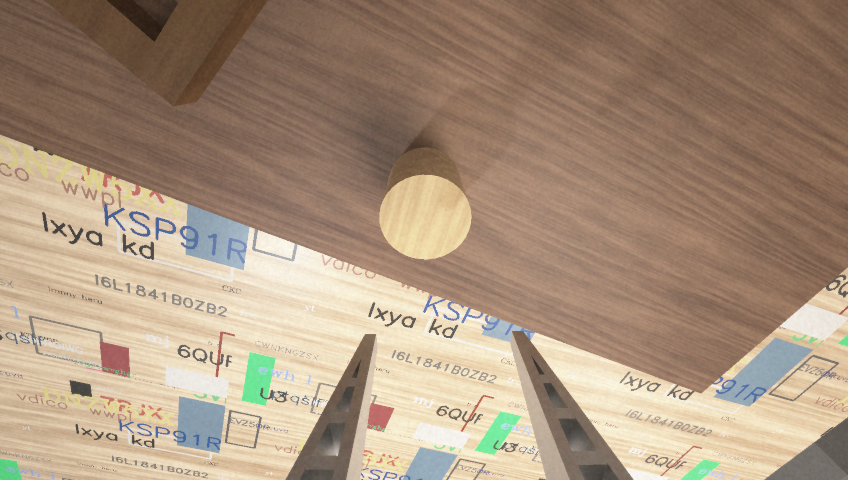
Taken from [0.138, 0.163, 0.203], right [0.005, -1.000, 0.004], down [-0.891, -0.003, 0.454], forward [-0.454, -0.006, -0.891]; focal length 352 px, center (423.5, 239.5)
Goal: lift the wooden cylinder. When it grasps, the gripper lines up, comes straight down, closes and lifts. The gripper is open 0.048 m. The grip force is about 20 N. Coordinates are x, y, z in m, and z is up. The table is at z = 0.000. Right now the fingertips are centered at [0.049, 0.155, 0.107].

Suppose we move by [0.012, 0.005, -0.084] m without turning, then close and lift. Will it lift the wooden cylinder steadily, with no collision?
Yes.

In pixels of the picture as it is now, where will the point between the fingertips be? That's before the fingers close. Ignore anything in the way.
[426, 215]
